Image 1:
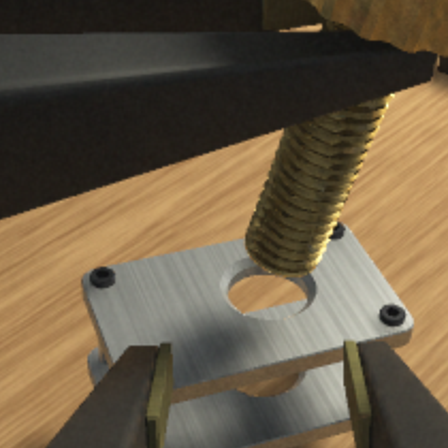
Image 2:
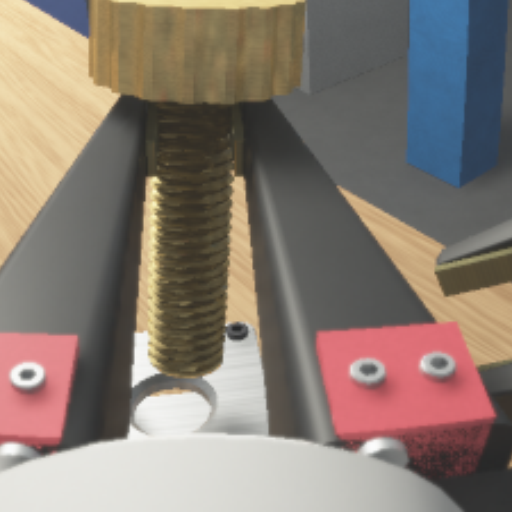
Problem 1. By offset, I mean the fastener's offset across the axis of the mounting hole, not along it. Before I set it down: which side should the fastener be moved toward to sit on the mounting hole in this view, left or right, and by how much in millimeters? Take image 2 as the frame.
Left, 5.7 millimeters
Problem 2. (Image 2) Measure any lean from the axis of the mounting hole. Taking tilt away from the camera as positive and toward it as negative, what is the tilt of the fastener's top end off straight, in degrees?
+10°
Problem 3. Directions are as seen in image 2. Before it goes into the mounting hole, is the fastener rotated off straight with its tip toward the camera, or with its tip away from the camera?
It's rotated with its tip toward the camera.
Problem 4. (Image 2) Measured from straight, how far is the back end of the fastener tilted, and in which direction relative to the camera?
10°, away from the camera
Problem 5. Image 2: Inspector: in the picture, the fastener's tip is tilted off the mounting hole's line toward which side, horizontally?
Left
